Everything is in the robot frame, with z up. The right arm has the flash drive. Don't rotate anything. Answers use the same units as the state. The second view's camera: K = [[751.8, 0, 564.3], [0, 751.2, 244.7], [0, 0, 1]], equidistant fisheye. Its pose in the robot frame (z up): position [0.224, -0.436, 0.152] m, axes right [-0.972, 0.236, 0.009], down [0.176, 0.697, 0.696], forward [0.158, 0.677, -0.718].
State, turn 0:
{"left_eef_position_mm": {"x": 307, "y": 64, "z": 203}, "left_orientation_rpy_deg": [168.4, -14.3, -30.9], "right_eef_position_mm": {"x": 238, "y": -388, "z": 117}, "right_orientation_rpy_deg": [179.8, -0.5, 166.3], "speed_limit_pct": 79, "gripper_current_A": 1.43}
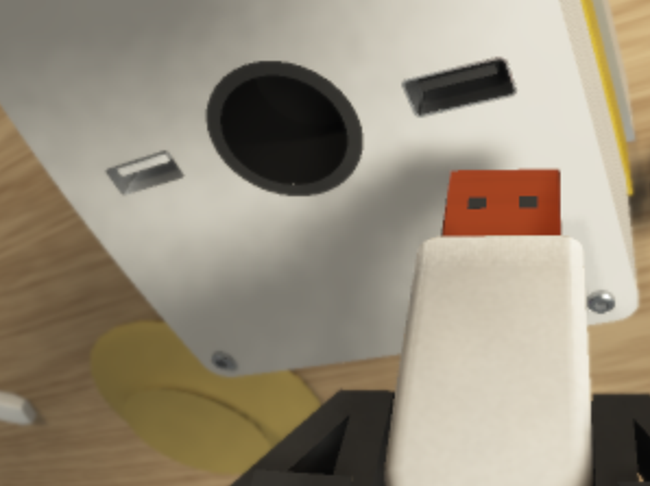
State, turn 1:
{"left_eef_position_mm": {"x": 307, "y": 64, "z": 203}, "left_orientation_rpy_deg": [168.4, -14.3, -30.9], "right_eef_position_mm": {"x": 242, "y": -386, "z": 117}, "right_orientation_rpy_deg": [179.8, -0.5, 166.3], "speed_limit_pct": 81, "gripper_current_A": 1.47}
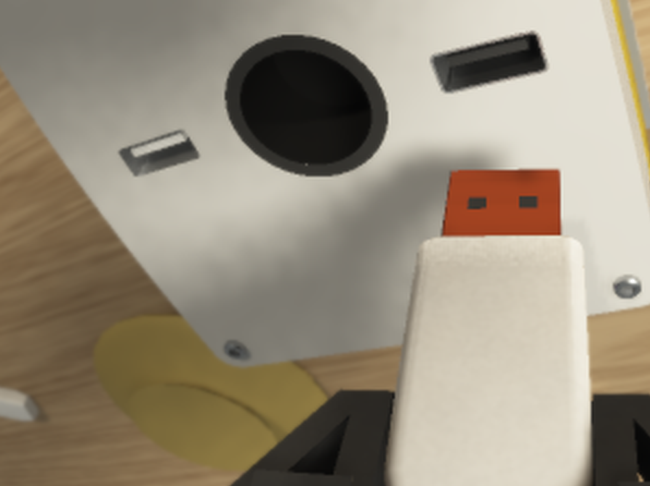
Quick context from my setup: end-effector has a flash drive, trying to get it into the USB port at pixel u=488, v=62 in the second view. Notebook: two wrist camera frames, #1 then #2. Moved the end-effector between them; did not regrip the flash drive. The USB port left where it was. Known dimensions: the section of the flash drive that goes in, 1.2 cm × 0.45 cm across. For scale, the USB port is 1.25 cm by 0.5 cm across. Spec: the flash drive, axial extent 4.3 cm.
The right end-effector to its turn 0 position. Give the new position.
{"x": 238, "y": -388, "z": 117}
